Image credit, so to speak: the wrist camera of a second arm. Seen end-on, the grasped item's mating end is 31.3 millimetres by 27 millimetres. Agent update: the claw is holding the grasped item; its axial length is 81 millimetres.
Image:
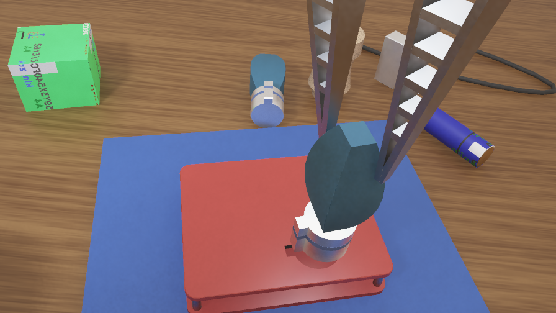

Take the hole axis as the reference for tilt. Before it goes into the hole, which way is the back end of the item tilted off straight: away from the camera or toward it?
The back end is tilted 2° toward the camera.
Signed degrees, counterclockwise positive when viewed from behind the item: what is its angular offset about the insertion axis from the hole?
+6
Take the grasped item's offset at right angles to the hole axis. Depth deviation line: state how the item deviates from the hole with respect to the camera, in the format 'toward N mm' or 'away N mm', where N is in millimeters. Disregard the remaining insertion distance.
toward 7.2 mm
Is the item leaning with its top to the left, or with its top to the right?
Top to the right
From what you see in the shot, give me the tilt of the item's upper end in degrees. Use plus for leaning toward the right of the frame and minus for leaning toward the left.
2°
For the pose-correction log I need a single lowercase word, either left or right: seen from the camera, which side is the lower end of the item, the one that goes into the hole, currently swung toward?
left
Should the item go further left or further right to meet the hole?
left
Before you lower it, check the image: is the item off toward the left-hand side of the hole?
No
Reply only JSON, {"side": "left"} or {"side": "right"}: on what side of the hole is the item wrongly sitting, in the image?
{"side": "right"}
